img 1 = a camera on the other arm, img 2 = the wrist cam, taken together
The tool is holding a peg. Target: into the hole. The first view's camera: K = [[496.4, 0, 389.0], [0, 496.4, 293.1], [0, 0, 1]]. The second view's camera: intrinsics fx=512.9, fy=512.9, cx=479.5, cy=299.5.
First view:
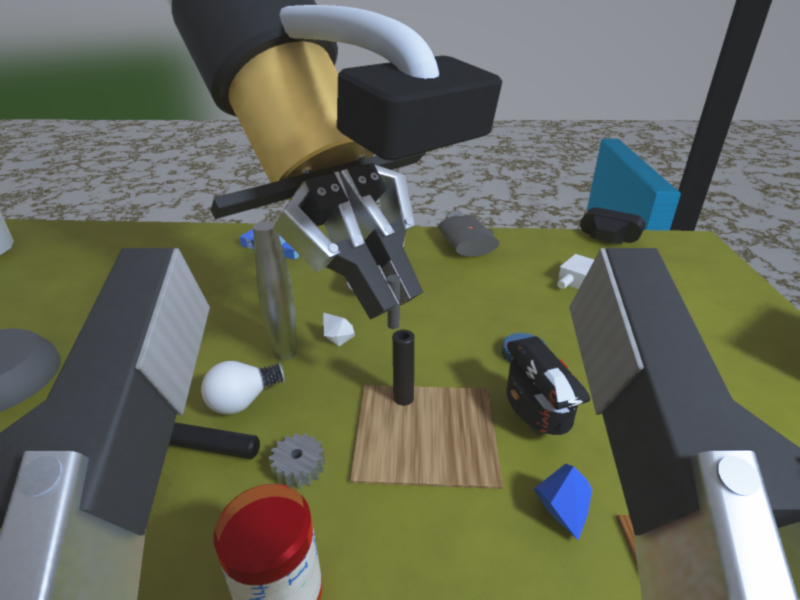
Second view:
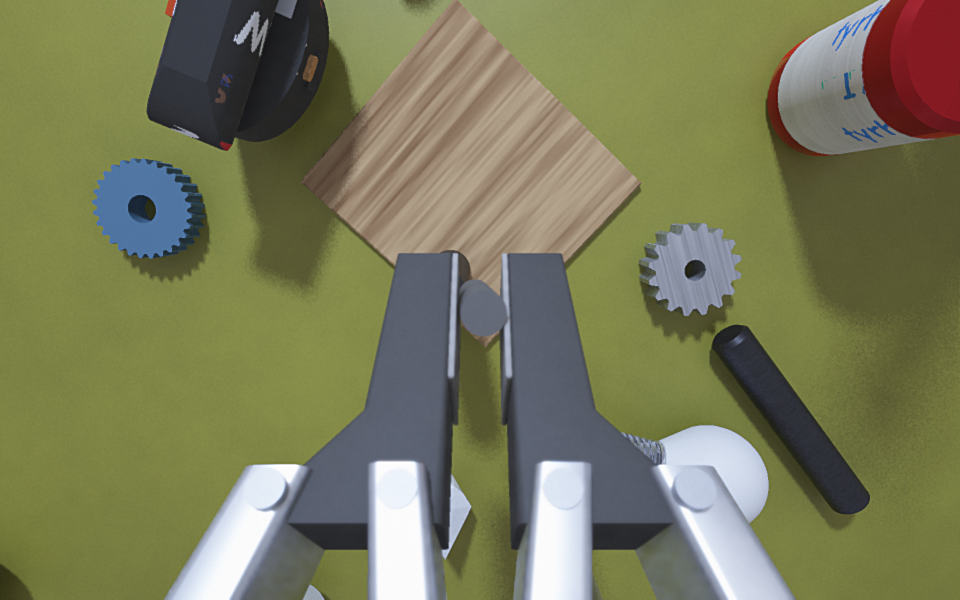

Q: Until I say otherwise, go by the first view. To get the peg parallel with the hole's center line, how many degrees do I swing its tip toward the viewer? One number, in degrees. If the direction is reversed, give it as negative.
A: 6
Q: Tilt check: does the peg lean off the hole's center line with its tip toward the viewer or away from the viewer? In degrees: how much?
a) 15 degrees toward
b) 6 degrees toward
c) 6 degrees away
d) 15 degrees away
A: c
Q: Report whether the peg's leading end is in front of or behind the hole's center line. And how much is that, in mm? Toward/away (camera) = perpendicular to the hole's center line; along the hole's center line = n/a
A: 7 mm in front
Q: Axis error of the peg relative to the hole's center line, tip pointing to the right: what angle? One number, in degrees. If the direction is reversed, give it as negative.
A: -1
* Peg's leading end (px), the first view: [393, 325]
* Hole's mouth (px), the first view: [403, 335]
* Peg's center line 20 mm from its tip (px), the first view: [393, 296]
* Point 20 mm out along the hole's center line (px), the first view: [403, 306]
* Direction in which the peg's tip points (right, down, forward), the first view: [0.00, 0.79, 0.61]
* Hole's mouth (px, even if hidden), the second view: [438, 293]
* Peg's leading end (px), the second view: [474, 295]
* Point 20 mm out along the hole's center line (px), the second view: [430, 310]
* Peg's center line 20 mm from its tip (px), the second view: [479, 305]
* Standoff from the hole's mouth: 12 mm
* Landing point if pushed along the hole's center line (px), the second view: [475, 286]
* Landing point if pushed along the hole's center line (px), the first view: [393, 343]
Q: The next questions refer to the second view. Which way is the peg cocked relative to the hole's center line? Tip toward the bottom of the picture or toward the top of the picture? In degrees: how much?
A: 5 degrees down
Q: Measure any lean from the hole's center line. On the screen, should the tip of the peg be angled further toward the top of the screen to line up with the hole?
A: Yes
